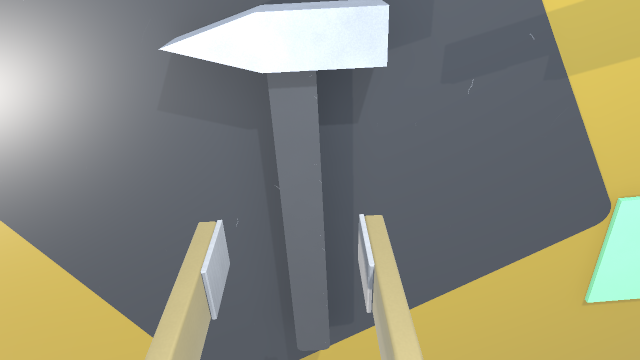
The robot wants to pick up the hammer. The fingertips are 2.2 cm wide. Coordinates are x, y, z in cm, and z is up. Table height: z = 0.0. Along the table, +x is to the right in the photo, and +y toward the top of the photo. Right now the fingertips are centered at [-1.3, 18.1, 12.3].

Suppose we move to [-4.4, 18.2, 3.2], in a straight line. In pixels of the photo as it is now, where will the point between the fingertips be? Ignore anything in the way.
[243, 142]

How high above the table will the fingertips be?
3.2 cm

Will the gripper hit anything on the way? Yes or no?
No

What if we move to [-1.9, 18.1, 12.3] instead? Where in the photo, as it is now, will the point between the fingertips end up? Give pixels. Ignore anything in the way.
[278, 239]

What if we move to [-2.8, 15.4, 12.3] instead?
[260, 288]
